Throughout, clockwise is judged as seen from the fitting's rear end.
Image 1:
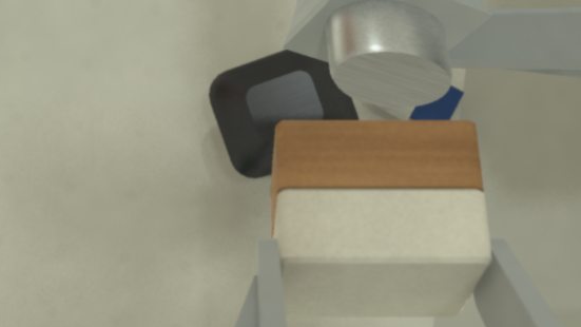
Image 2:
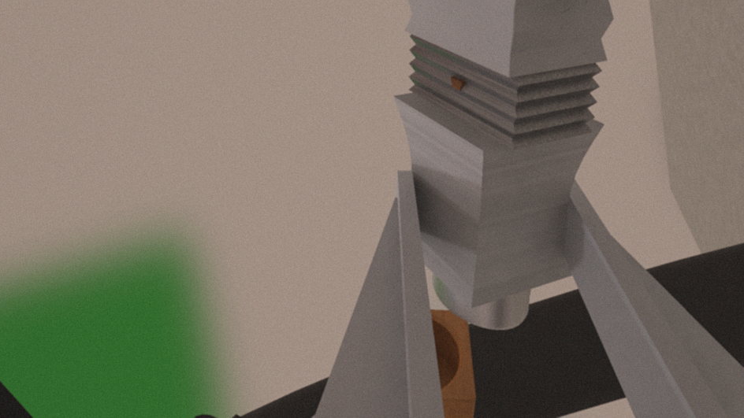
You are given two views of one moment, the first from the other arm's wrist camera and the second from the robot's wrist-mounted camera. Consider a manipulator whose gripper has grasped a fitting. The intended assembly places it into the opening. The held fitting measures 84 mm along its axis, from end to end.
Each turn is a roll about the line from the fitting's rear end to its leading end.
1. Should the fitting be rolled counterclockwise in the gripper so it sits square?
no

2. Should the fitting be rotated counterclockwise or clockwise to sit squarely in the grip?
clockwise
